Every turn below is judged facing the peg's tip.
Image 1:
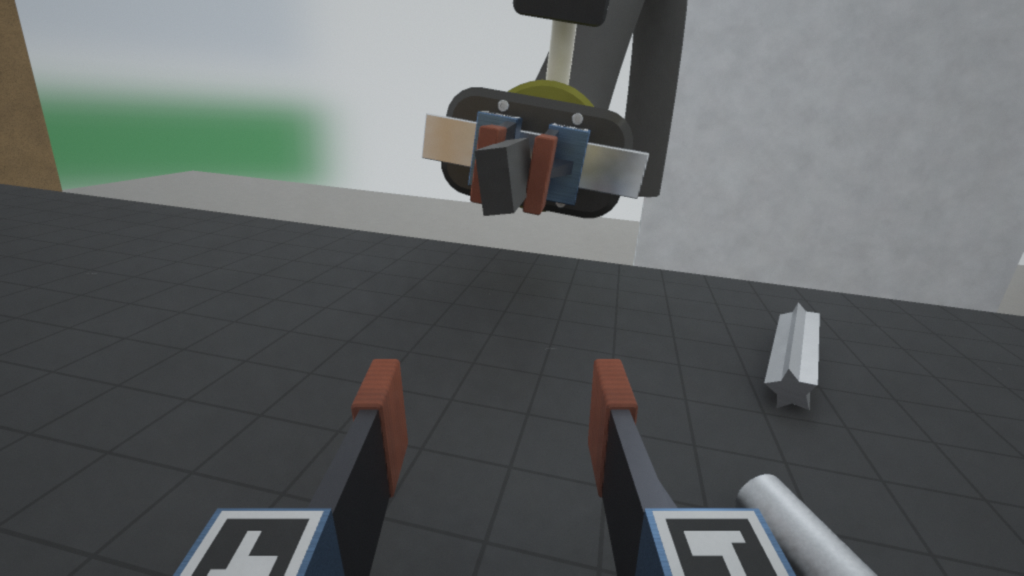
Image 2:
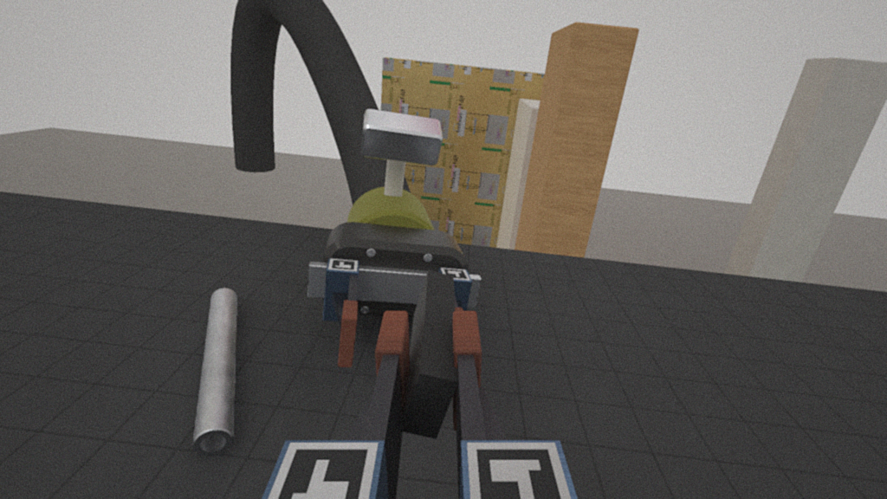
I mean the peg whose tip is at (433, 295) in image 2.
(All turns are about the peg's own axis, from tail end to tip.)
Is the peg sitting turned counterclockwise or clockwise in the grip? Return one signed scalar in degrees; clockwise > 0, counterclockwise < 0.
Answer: -16.4
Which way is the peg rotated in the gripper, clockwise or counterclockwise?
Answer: counterclockwise
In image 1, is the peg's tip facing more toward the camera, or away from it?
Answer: toward
